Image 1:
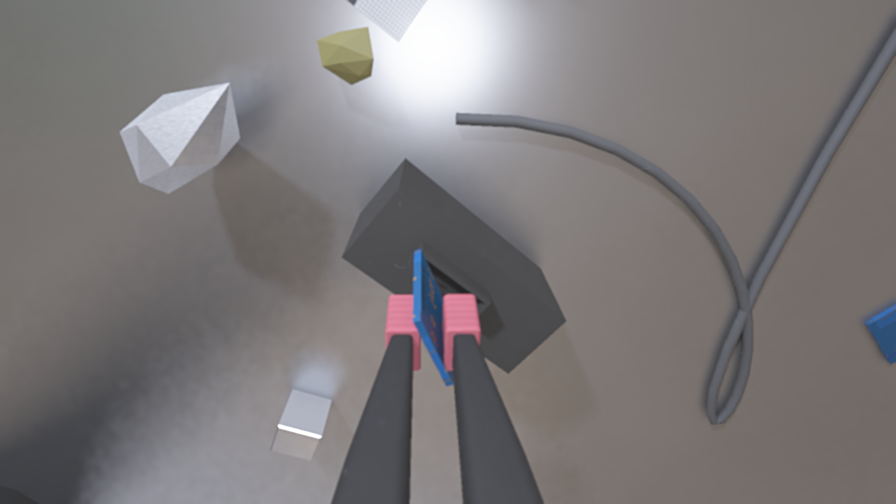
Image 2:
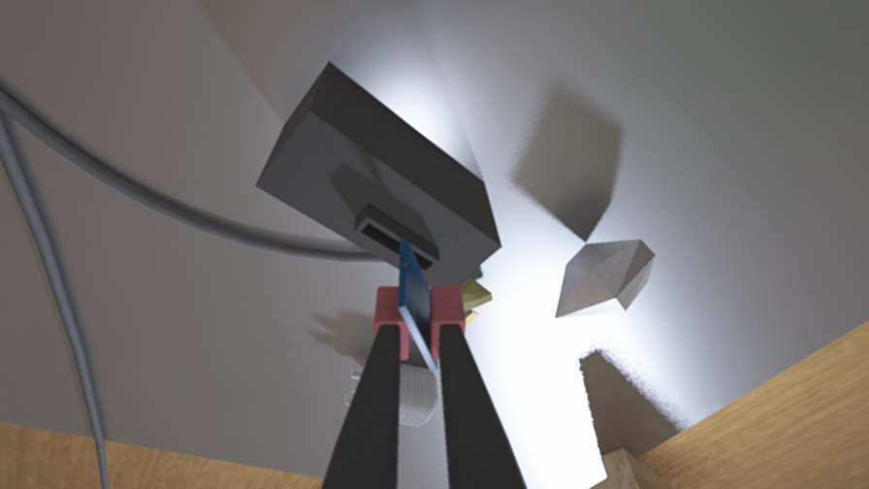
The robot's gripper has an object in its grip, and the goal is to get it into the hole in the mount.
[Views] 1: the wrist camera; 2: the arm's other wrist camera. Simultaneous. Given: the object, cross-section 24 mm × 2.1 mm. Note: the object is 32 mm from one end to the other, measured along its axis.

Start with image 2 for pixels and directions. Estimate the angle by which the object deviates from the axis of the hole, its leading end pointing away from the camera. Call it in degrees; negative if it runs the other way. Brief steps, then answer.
If it were straight, the object would be seen about 42° from end-on
It's seen about 35° from end-on
Its rear end leans 42 - 35 = 7° toward the camera, so its leading end points away from the camera
=> 7

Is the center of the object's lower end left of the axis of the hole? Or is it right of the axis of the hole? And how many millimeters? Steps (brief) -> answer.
Leading end at [417, 268], hole at [398, 248]
Gap along the axis ≈ 5.1 mm
Pushed straight in, it lands at [416, 258]
Its miss has a component of 18.3 px right
Scale that way ≈ 3.12 px/mm
Offset = 18.3 / 3.12 = 5.9 mm
=> right, 5.9 mm

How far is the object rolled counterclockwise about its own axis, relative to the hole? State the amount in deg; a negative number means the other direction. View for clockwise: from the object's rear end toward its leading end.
-30

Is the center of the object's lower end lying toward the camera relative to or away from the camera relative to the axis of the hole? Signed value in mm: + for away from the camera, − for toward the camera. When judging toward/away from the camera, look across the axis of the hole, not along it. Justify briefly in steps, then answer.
Image 2: leading end at [417, 268], hole at [398, 248]
Image 1: leading end at [431, 280], hole at [450, 285]
Let g be the gap along the axis, d the offset away from image 2's camera, and s the offset to the right in image 2
s ≈ 5.9 mm
In image 2 it looks 6.5 mm out along the axis: 0.64 g + 0.77 d - 0.02 s = 6.5
In image 1 it looks -1.9 mm out along the axis: 0.48 g - 0.88 d - 0.08 s = -1.9
Solving: g = 5.1 mm, d = 4.4 mm
=> 4.4

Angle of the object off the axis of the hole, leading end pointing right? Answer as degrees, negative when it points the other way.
1

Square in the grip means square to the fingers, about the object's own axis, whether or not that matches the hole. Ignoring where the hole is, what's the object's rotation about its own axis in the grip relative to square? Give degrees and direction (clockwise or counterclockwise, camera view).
21° counterclockwise

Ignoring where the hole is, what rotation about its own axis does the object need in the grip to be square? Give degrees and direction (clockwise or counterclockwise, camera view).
21° clockwise
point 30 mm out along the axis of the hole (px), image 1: [454, 339]
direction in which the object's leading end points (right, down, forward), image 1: [-0.05, -0.53, 0.85]
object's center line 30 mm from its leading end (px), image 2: [418, 335]
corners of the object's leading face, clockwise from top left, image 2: [400, 239], [406, 237], [433, 295], [427, 297]
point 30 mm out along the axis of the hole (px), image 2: [397, 320]
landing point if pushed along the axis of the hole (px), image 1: [431, 273]

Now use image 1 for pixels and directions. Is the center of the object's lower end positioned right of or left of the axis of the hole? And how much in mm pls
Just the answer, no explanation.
left, 5.7 mm

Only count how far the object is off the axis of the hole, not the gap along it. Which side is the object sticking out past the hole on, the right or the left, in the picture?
left

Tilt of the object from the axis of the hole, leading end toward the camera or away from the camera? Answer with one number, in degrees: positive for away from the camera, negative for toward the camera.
-8

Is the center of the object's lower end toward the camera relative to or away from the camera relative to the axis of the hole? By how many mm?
toward, 4.7 mm

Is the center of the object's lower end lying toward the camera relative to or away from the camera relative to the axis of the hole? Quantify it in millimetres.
toward, 4.7 mm
